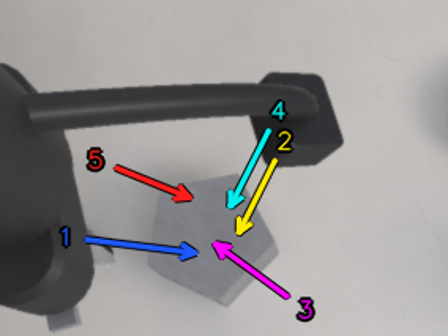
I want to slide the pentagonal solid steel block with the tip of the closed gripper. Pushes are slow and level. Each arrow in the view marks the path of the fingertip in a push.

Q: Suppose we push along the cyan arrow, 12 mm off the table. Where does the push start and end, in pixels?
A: From (268, 130) to (230, 206)

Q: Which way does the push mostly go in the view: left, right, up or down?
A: down

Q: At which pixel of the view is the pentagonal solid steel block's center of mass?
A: (212, 239)

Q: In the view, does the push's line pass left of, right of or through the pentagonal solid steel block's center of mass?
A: Through it

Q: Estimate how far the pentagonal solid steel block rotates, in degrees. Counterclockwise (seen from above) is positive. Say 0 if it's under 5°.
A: 0
